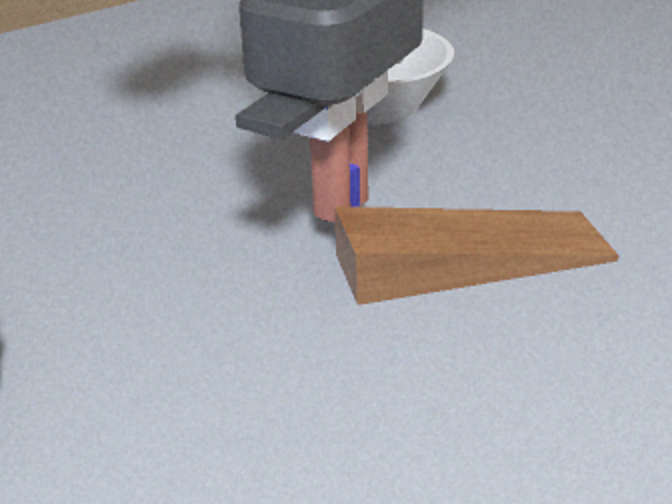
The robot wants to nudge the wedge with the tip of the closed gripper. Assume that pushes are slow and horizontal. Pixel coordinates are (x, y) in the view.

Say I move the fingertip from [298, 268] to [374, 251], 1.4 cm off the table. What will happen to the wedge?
It slides along with almost no turn.
